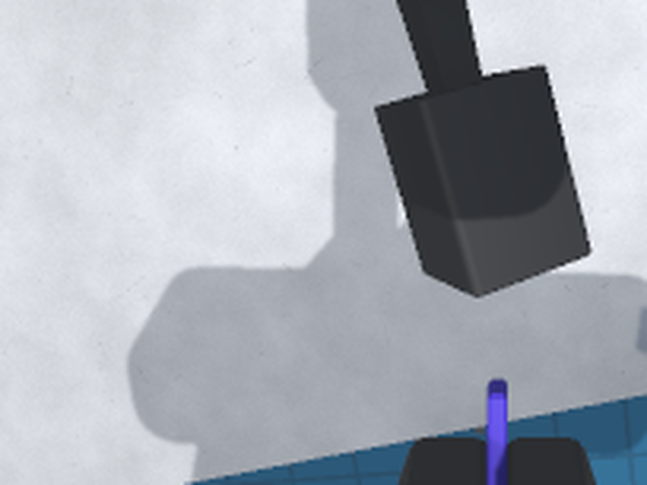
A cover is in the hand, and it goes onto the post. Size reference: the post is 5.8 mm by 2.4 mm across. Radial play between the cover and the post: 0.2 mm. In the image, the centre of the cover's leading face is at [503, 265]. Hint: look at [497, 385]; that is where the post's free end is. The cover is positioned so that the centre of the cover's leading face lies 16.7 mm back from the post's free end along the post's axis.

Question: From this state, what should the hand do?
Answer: Swing the cover's back end 15 degrees to the right, pivoting on its leading end. Twist it 23 degrees clockwise, as seen from its back end. Shift the cover 0.7 mm to the left and 6.7 mm away from the viewer. Then guide it straight on.

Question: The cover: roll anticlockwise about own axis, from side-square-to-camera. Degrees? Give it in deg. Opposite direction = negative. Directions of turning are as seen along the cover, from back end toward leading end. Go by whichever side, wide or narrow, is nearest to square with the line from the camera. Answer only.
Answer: +20
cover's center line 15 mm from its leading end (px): [466, 129]
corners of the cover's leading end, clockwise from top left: [421, 274], [526, 236], [596, 254], [475, 300]
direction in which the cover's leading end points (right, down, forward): [0.26, 0.93, 0.25]
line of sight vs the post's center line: 68 degrees
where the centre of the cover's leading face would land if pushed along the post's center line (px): [503, 408]
